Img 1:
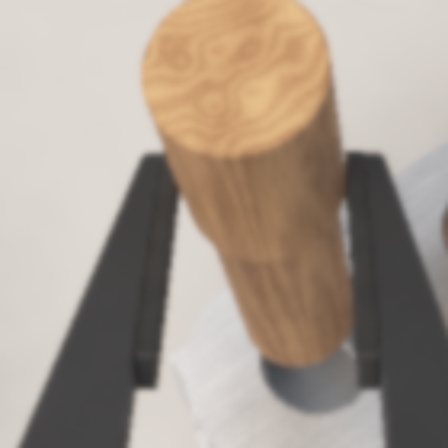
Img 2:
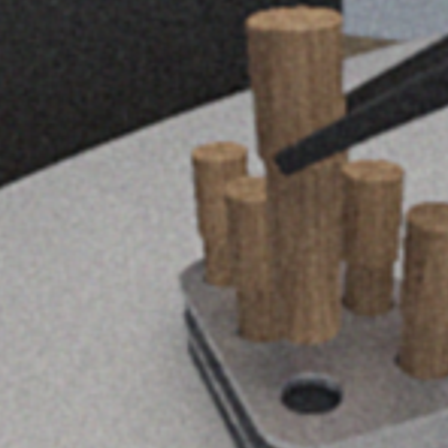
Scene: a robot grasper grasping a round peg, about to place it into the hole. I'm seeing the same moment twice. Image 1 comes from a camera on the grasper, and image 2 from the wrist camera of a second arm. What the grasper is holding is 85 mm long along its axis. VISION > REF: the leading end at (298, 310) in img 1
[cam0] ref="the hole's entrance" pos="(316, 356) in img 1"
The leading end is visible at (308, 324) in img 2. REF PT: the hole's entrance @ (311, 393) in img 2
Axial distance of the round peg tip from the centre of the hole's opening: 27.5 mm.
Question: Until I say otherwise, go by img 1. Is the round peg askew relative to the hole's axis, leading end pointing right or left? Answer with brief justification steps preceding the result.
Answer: Leading end at (298, 310)
50 mm back along its center line: (267, 188)
If it were straight, that would be at (300, 192)
The difference has a component of 34.0 px left
At about 7.78 px/mm, that's 34.0 / 7.78 = 4.4 mm
Its back end leans asin(4.4 / 50) = 5° that way, so its leading end points right
Answer: Right
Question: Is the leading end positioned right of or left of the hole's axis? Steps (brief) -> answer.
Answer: Leading end at (298, 310), hole at (316, 356)
Gap along the axis ≈ 27.5 mm
Pushed straight in, it lands at (297, 357)
Its miss has a component of 19.2 px left
Scale that way ≈ 5.68 px/mm
Offset = 19.2 / 5.68 = 3.4 mm
Answer: Left
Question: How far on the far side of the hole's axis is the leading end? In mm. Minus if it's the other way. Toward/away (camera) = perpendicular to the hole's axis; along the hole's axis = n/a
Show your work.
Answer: Img 1: leading end at (298, 310), hole at (316, 356)
Img 2: leading end at (308, 324), hole at (311, 393)
Let g be the gap along the axis, d the offset away from img 1's camera, and s the offset to the right in img 1
s ≈ -3.4 mm
In img 1 it looks 6.8 mm out along the axis: 0.26 g + 0.97 d + 0.03 s = 6.8
In img 2 it looks 19.2 mm out along the axis: 0.78 g + 0.15 d + 0.61 s = 19.2
Solving: g = 27.3 mm, d = -0.2 mm
Answer: -0.2
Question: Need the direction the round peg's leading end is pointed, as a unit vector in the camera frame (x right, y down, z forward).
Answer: [0.09, 0.56, 0.82]
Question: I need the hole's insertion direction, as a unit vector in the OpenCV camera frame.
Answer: [0.00, 0.55, 0.83]
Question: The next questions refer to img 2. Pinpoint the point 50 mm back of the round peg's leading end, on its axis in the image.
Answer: (301, 158)
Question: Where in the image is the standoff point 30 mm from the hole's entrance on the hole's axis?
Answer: (310, 310)
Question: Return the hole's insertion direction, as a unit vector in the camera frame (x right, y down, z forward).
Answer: [0.01, 0.82, 0.57]
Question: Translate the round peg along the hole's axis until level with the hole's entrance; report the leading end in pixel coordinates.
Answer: (309, 400)
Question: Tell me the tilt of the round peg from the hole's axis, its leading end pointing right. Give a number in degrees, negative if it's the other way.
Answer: 2
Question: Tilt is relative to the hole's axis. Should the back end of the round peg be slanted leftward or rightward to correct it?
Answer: It should be slanted rightward.
